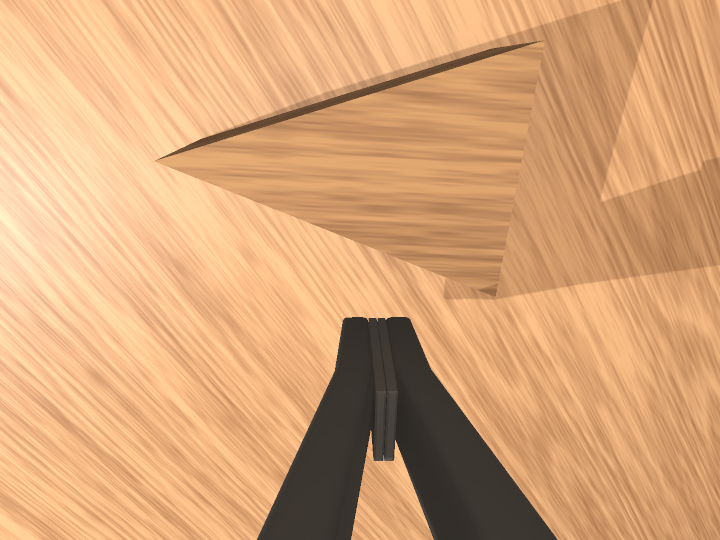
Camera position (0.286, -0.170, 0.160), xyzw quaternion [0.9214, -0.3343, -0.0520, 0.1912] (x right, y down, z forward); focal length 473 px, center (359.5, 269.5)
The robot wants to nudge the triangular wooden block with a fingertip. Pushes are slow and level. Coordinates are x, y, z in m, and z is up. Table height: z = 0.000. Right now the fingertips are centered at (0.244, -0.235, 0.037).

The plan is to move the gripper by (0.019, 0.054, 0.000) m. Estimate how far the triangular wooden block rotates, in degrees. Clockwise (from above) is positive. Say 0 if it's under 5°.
27

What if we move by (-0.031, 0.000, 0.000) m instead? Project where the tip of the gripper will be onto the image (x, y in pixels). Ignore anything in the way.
(301, 401)

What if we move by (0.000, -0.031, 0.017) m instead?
(445, 447)

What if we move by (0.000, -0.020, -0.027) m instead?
(405, 343)

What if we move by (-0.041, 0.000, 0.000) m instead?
(278, 417)

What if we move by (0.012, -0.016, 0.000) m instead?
(437, 358)

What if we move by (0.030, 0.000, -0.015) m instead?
(447, 269)
